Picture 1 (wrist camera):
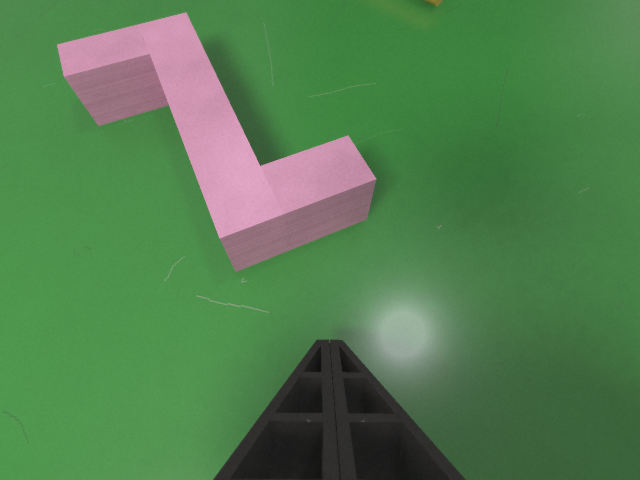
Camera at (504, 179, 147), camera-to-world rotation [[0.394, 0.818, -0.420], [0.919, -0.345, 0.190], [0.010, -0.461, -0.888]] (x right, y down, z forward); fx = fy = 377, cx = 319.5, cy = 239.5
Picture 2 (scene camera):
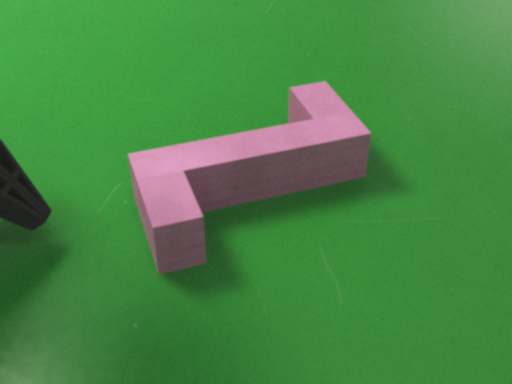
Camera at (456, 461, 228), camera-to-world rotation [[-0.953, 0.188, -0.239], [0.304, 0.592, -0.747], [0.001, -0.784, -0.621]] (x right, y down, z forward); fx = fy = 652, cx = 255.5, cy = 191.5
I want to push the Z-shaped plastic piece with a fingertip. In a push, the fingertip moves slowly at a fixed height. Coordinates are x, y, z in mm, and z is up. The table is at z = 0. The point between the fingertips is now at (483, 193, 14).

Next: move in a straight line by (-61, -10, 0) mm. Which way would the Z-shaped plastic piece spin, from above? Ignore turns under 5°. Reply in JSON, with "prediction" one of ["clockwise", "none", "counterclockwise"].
{"prediction": "none"}
